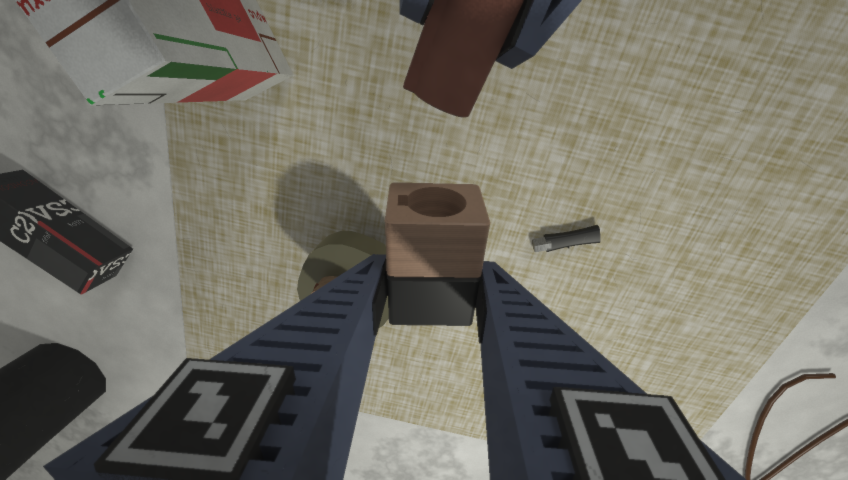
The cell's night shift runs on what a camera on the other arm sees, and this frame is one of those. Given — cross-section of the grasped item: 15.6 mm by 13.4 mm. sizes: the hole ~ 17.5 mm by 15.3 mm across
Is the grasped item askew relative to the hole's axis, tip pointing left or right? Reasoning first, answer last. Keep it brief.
Tip at [440, 103]
10 mm back along its center line: [461, 55]
If it were straight, that would be at [444, 51]
The difference has a component of 17.4 px right
At about 4.97 px/mm, that's 17.4 / 4.97 = 3.5 mm
Its back end leans asin(3.5 / 10) = 20° that way, so its tip points left
Answer: left
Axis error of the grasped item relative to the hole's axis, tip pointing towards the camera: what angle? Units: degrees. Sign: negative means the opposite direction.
3
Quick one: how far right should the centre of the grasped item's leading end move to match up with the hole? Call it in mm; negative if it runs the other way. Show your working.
Tip at [440, 103], hole at [436, 201]
Gap along the axis ≈ 23.1 mm
Pushed straight in, it lands at [435, 197]
Its miss has a component of 1.3 px left
Scale that way ≈ 3.91 px/mm
Offset = 1.3 / 3.91 = 0.3 mm
Answer: 0.3
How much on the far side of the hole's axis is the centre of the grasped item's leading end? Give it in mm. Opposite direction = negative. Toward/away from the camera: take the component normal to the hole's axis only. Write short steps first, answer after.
Tip at [440, 103], hole at [436, 201]
Gap along the axis ≈ 23.1 mm
Pushed straight in, it lands at [435, 197]
Its miss has a component of 3.8 px farther from the camera
Scale that way ≈ 1.92 px/mm
Offset = 3.8 / 1.92 = 2.0 mm
Answer: 2.0
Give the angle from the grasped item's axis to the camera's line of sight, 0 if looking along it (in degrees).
79°
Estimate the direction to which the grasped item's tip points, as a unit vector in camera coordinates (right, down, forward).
[-0.38, 0.75, 0.54]
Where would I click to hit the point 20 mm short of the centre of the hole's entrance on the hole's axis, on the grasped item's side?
[441, 120]
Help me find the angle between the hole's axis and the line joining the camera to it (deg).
61°
